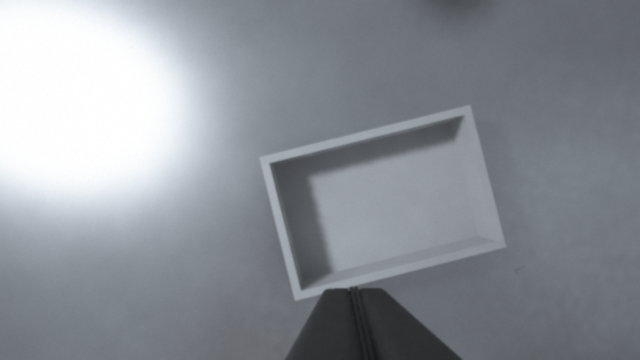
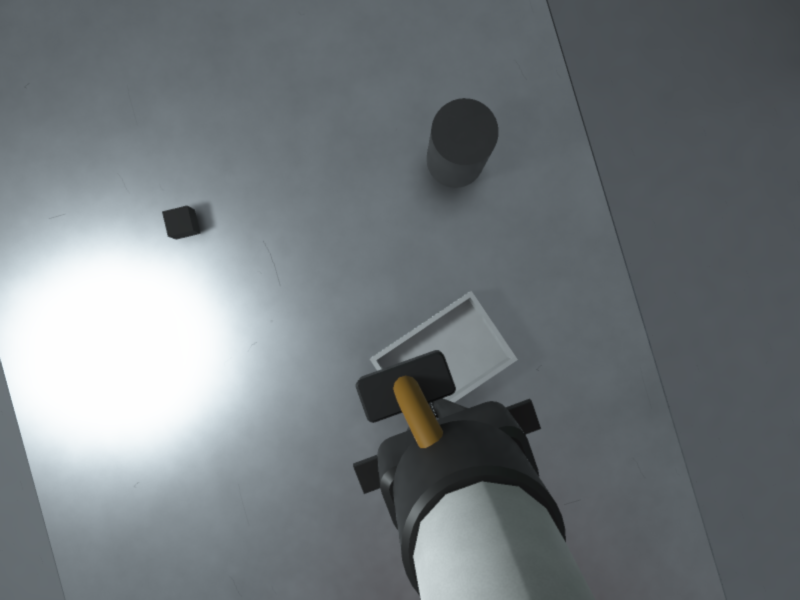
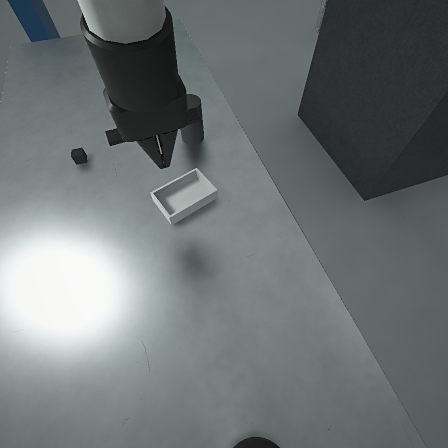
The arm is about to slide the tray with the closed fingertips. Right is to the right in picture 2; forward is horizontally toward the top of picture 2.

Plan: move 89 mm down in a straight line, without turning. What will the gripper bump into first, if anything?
Nothing
